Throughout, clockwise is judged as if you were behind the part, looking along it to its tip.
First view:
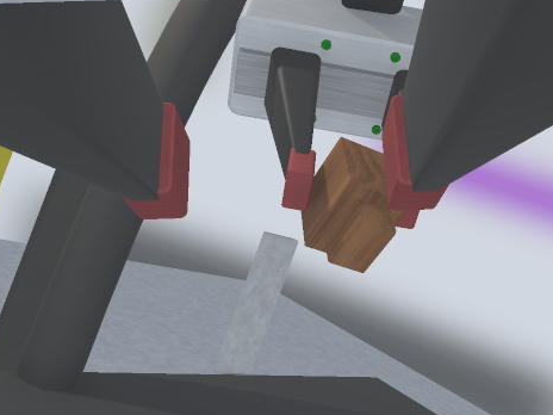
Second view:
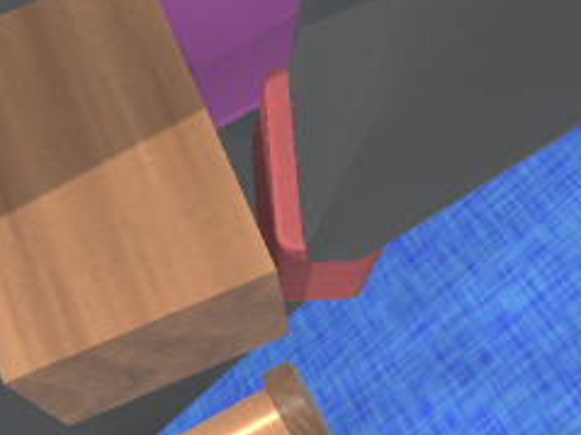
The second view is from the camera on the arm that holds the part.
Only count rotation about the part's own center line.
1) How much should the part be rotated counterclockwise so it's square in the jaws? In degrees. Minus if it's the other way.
-18.9
